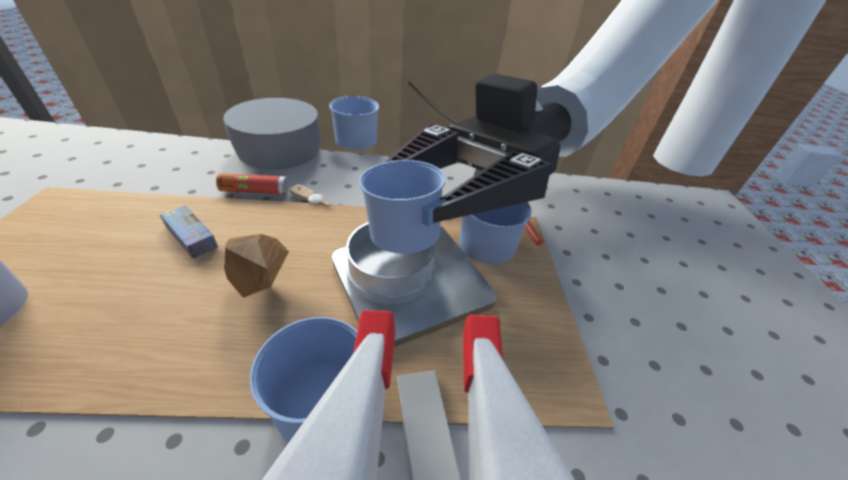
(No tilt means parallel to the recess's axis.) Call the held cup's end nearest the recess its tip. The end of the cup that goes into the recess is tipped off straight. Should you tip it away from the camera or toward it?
away
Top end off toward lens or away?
away
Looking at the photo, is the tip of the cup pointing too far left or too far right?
It's pointing too far right.
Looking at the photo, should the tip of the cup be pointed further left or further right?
It should be pointed further left.
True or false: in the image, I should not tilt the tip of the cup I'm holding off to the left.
False
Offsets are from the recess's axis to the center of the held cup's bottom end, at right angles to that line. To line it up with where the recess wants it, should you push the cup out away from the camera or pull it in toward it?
Pull in
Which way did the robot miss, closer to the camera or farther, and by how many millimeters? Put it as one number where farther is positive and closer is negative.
+8 mm
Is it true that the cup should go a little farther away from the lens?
No
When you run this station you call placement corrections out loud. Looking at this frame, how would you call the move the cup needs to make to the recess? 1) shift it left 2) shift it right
1
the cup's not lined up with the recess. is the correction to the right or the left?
to the left
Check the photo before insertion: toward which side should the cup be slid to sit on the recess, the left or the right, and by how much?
The left, 11 mm
